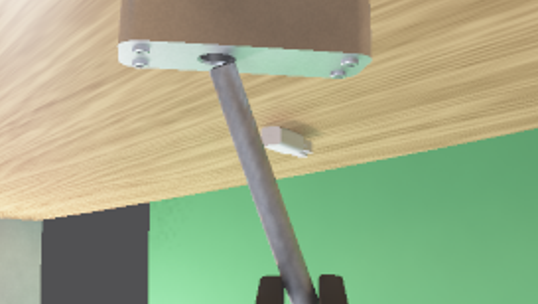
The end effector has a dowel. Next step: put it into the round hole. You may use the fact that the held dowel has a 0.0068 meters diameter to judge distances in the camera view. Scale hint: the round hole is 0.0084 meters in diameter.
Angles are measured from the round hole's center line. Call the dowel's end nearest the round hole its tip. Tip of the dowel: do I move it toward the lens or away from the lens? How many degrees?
Away from the lens, 9°
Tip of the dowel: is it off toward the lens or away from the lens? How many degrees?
Toward the lens, 9°
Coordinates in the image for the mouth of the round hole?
(216, 59)
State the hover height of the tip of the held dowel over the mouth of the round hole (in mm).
1.2 mm
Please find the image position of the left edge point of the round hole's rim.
(199, 58)
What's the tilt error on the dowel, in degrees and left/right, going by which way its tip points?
20° left
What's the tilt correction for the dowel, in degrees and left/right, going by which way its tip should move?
20° right
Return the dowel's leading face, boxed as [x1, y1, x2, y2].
[210, 61, 232, 69]
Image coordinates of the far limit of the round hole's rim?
(216, 64)
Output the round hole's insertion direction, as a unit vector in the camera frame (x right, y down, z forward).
[-0.01, -0.97, 0.24]
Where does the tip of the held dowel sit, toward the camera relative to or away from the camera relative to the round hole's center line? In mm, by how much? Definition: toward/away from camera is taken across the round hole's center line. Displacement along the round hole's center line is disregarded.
Away, 1.3 mm
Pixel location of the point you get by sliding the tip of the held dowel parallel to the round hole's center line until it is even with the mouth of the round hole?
(221, 61)
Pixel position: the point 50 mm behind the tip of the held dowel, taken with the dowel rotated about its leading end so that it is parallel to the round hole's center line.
(219, 272)
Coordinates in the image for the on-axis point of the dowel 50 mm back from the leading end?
(289, 258)
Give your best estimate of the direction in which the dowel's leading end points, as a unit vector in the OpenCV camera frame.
[-0.33, -0.94, 0.05]
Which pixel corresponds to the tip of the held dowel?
(221, 65)
